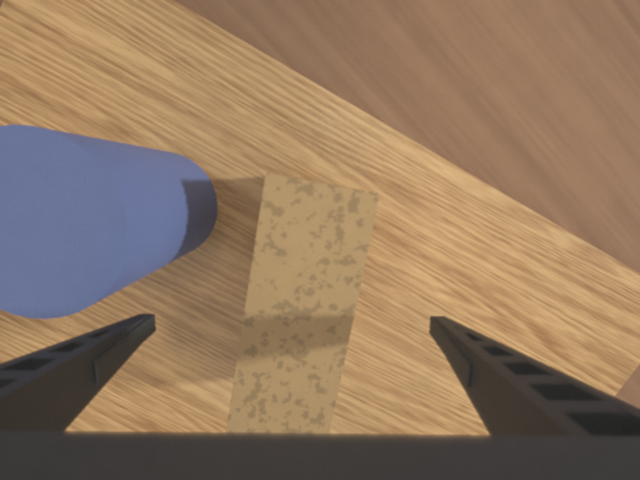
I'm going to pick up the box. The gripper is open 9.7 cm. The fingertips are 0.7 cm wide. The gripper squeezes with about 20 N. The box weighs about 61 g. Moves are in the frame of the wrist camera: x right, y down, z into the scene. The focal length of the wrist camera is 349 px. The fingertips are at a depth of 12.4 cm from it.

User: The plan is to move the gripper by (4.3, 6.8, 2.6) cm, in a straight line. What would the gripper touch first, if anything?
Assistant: The box
